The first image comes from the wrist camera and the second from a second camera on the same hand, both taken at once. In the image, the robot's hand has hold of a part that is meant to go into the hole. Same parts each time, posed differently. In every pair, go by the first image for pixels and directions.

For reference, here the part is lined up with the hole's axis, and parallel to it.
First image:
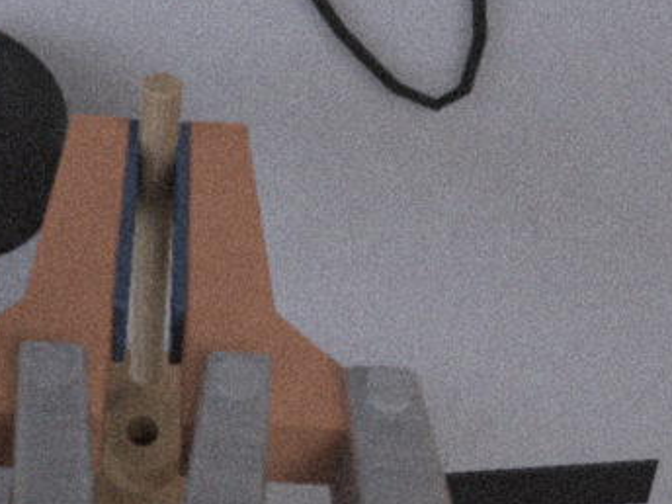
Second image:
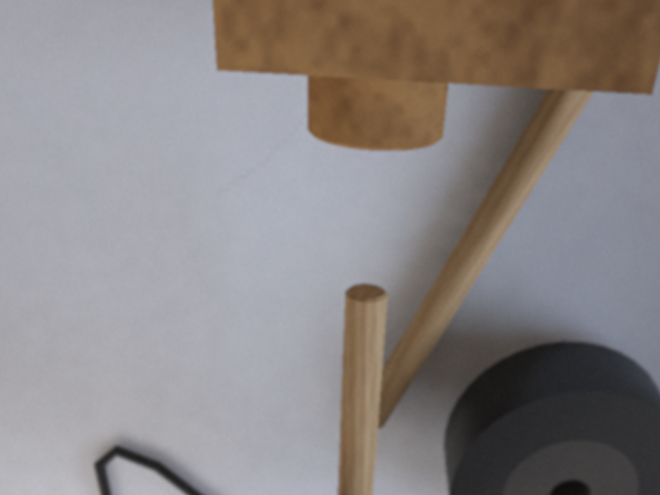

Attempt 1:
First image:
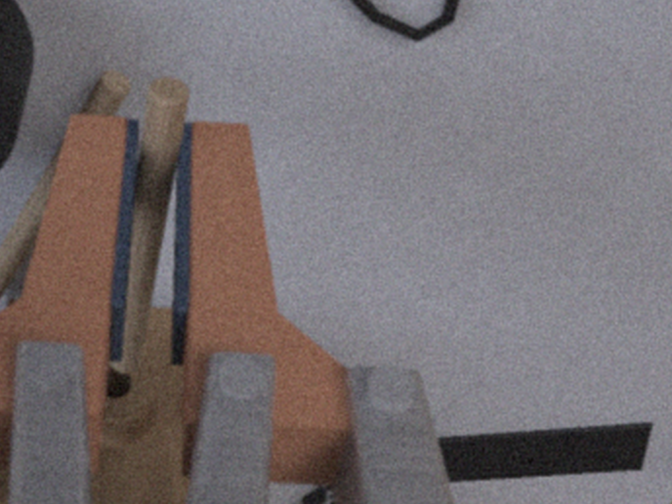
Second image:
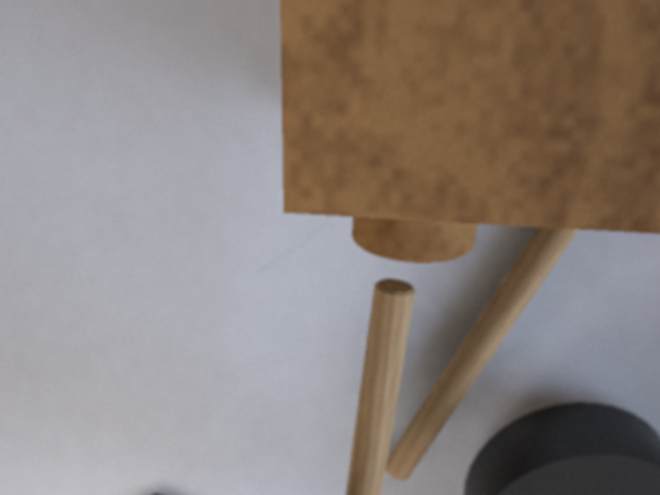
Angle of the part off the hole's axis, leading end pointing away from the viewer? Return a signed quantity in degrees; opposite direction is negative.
+3
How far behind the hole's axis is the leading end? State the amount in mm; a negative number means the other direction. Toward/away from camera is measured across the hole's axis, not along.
+0.5
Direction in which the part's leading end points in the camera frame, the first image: [-0.11, 0.74, 0.66]

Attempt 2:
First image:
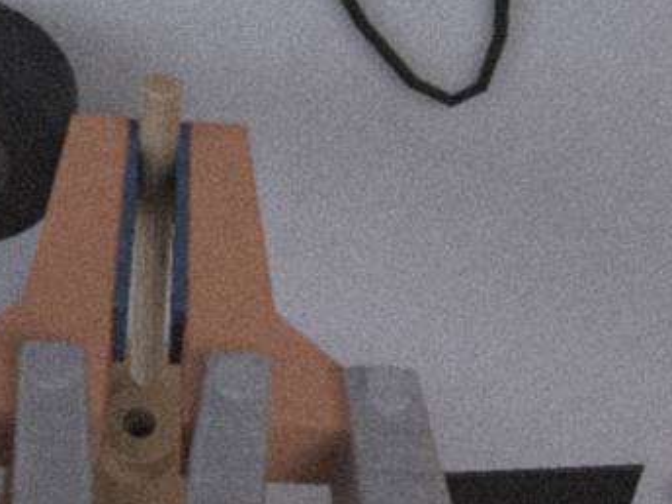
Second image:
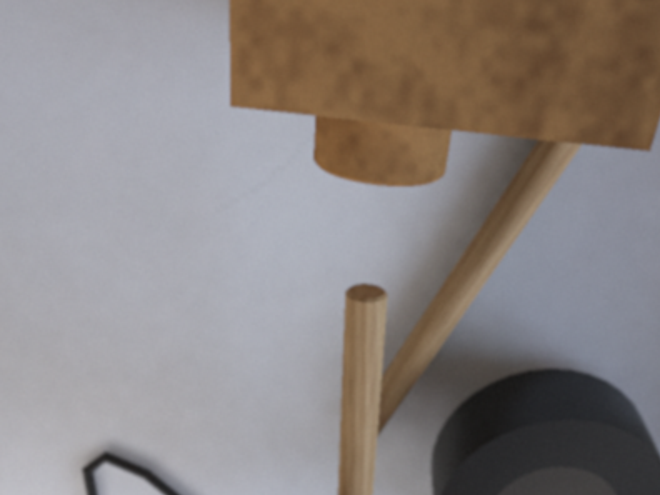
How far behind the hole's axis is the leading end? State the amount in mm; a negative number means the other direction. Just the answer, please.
+0.3
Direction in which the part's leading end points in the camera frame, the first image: [-0.04, 0.78, 0.62]
